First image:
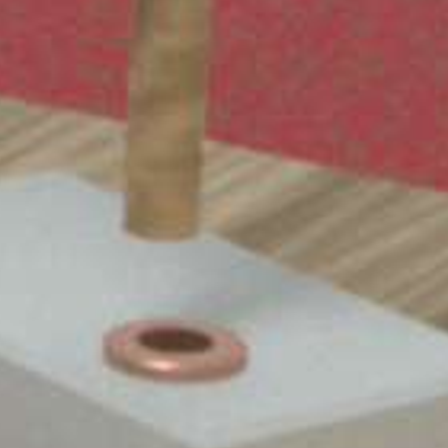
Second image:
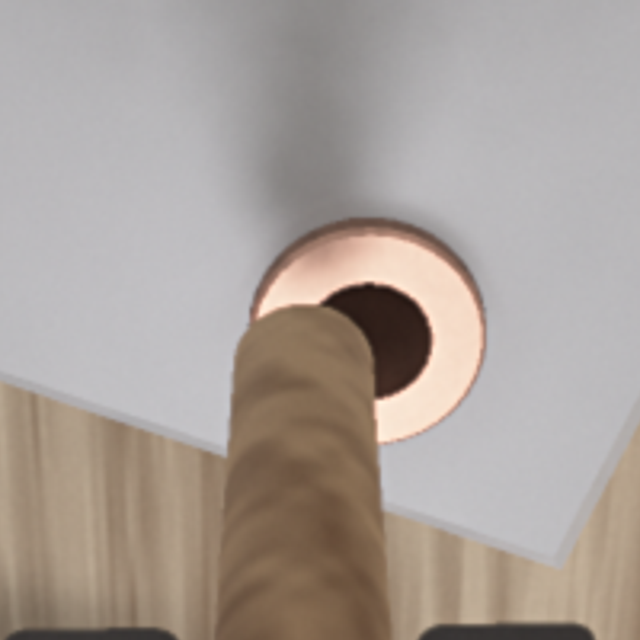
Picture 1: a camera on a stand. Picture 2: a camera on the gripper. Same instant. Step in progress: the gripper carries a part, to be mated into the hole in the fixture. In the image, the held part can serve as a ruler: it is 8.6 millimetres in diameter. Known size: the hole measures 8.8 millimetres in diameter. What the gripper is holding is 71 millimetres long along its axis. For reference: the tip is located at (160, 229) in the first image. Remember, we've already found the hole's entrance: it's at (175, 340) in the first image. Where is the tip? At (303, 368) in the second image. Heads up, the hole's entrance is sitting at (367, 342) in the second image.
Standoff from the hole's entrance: 11.3 mm
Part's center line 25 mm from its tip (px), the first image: (170, 18)
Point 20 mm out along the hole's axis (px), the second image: (377, 487)
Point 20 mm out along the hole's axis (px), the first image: (183, 172)
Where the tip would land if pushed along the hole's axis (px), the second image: (303, 293)
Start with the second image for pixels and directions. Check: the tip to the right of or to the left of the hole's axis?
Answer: Left
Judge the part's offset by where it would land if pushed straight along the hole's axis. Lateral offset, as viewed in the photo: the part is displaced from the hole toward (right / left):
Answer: Left
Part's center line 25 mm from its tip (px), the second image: (303, 583)
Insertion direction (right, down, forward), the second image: [-0.01, -0.53, 0.85]
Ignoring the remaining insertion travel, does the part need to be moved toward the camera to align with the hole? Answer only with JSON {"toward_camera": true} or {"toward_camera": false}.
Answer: {"toward_camera": false}
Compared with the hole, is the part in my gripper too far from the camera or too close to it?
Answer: It's too close to the camera.
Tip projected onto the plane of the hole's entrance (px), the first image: (156, 324)
